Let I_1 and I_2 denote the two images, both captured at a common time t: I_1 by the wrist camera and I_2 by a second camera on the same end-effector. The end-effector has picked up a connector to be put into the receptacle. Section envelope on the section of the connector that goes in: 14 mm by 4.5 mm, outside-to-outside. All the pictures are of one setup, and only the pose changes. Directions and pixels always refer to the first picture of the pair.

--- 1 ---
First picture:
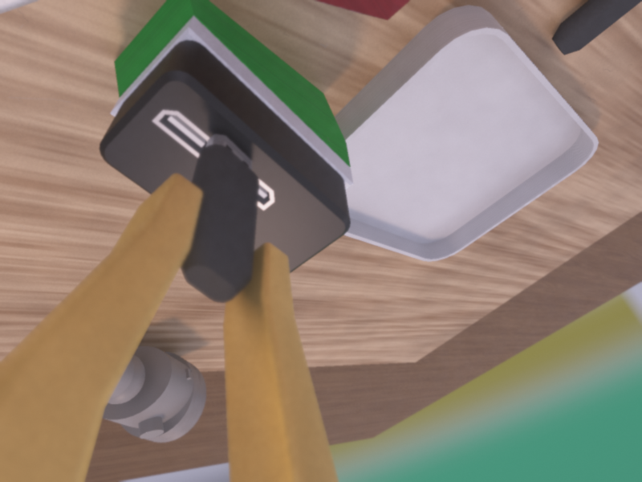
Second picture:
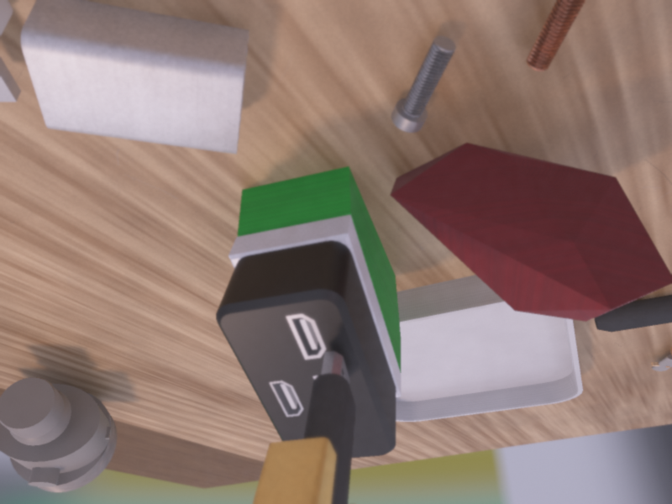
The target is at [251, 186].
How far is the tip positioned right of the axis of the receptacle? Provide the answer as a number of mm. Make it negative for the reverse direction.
-6.3
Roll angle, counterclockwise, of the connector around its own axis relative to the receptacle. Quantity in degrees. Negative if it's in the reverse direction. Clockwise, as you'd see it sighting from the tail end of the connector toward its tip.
-4
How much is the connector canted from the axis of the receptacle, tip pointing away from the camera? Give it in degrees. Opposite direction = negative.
0
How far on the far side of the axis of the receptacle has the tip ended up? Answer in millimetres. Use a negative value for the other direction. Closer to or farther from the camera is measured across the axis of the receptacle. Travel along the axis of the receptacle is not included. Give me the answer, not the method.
-11.2
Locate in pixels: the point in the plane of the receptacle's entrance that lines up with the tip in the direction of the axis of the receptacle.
[233, 149]
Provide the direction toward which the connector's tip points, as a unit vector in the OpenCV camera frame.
[-0.05, -0.65, 0.76]
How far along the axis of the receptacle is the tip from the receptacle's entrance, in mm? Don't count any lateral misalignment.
1.6 mm

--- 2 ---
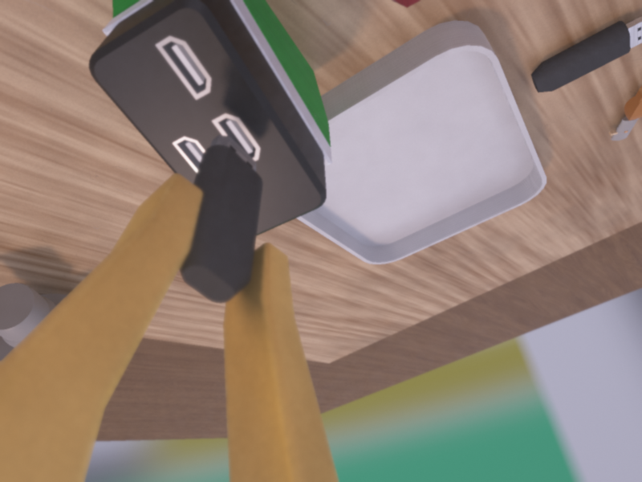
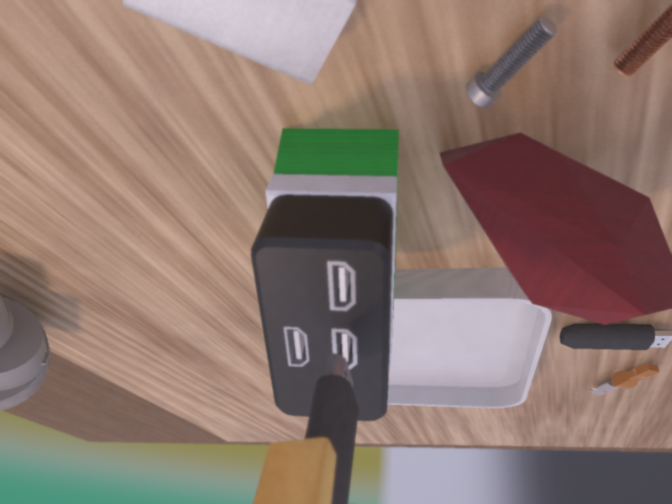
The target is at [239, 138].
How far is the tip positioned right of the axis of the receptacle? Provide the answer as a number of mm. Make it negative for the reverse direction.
+0.1
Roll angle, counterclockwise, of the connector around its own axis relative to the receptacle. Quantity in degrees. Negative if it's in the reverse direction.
+11
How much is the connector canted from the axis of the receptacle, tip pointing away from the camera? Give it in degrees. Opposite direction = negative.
0
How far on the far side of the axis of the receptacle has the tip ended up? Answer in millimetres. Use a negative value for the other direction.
+0.1
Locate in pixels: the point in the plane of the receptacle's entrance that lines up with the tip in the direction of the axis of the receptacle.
[239, 139]
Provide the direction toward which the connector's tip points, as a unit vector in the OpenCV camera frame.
[-0.01, -0.64, 0.76]
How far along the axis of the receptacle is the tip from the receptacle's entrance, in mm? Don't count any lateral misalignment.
7.6 mm

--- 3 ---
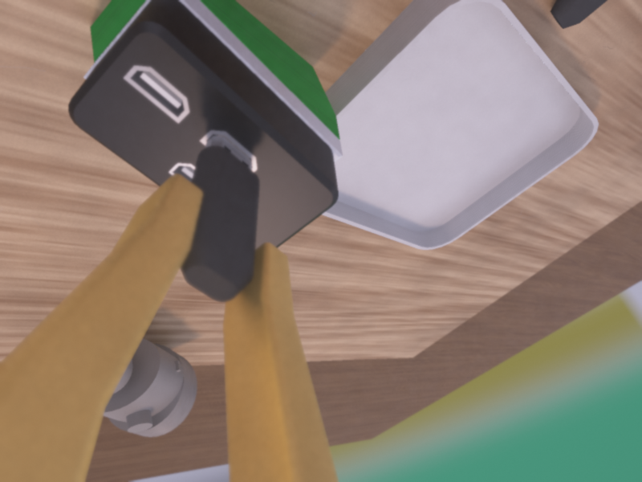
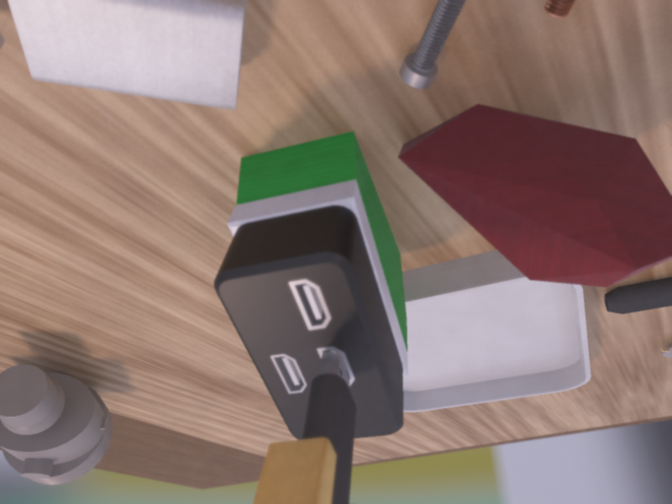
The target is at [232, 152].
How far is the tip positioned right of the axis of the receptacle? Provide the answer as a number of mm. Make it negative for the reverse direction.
0.0
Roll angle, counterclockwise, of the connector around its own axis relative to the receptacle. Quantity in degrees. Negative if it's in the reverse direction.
0
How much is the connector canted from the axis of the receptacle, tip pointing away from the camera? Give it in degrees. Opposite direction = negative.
0
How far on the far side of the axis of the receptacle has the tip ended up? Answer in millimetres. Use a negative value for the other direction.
+0.1
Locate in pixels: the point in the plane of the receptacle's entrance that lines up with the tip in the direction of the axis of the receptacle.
[232, 152]
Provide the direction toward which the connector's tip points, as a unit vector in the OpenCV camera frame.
[-0.05, -0.64, 0.77]
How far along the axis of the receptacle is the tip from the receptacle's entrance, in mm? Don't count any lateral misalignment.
0.3 mm
